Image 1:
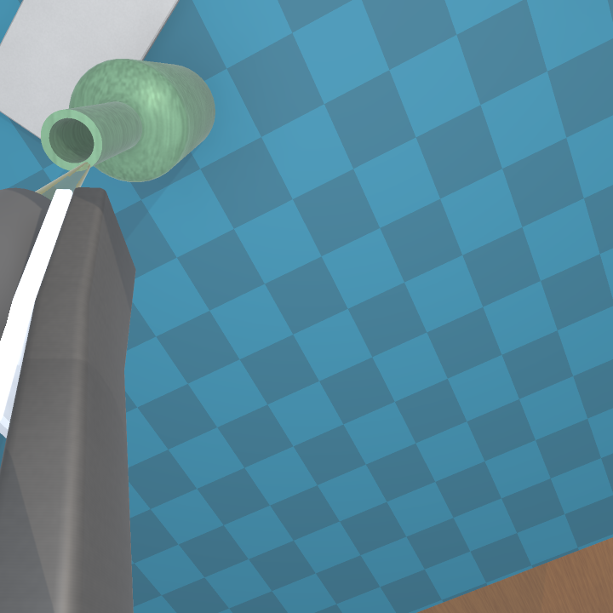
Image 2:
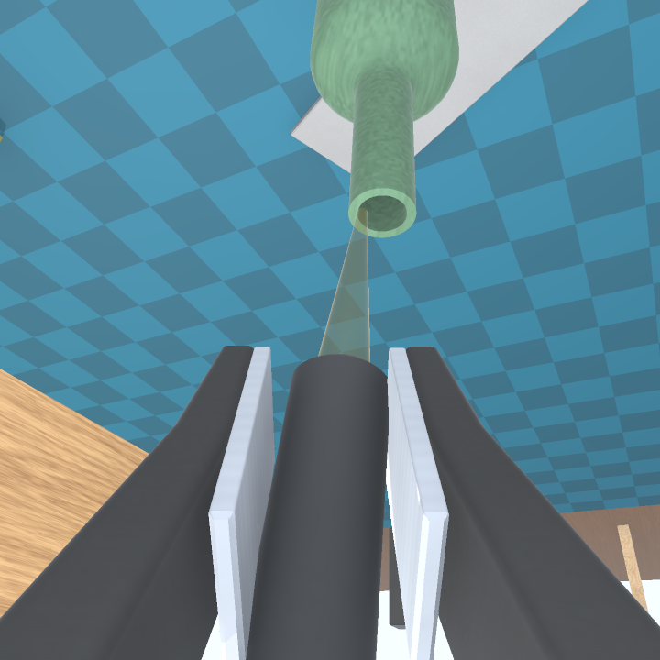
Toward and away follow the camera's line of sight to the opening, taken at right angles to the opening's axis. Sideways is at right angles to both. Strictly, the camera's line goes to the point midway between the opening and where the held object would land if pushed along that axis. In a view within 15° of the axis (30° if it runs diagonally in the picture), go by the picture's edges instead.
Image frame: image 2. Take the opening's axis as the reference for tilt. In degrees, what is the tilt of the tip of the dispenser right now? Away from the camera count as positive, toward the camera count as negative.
+6.4°
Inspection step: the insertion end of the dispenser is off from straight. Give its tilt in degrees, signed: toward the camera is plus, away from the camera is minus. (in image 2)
-6.4°
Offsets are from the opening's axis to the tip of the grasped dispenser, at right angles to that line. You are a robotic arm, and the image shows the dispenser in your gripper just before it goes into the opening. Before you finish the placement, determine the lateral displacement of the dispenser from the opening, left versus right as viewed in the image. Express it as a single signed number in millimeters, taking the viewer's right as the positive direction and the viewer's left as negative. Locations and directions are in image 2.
-3.8 mm
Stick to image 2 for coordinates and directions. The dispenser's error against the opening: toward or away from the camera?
Toward
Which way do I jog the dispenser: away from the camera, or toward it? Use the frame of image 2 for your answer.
away
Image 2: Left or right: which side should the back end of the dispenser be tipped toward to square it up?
Right
